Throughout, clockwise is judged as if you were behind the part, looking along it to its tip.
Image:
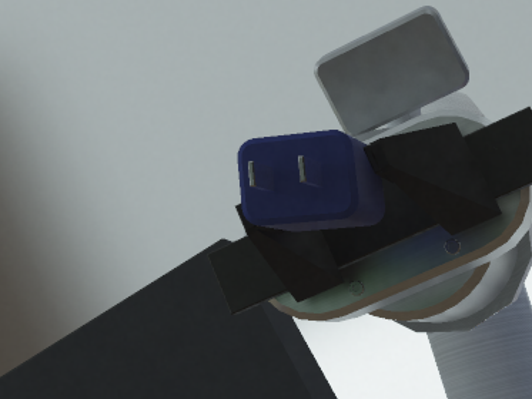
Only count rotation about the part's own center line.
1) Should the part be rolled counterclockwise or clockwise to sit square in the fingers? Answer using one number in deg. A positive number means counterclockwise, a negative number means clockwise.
-19
